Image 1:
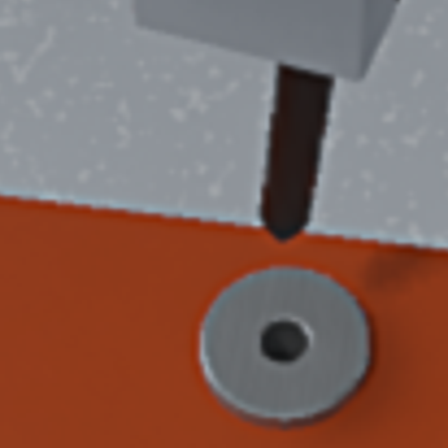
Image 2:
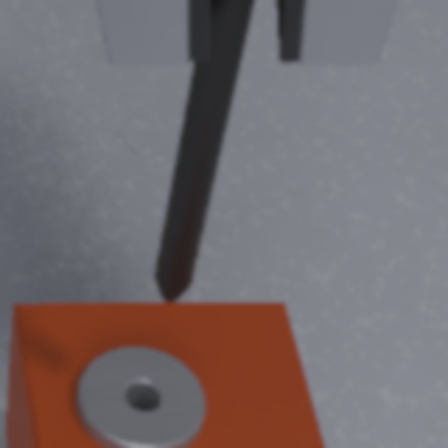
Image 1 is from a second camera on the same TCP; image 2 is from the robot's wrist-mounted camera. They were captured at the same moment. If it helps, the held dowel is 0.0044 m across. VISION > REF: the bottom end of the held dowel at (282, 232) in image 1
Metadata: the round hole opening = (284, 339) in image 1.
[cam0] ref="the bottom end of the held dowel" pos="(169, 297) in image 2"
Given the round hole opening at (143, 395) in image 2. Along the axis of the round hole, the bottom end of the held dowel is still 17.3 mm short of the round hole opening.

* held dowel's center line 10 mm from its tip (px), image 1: (293, 158)
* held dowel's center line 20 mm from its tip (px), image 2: (202, 136)
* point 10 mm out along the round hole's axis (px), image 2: (155, 341)
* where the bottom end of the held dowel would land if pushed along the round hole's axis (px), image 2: (146, 394)
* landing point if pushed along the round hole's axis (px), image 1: (284, 344)
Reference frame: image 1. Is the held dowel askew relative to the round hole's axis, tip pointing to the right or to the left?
left
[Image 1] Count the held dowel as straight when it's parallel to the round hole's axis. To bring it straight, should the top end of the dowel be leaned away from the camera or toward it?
Lean it 2 degrees away from the camera.
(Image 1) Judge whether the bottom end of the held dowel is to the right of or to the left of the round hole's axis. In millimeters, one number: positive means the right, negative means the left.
0.0
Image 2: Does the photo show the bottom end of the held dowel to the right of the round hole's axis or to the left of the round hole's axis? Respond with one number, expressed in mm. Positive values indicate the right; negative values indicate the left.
0.4
